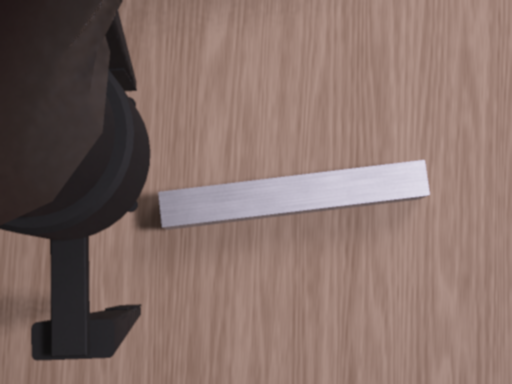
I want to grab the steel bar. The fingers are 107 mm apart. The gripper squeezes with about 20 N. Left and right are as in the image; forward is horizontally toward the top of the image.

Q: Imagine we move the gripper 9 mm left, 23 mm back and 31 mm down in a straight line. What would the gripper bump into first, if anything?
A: Nothing
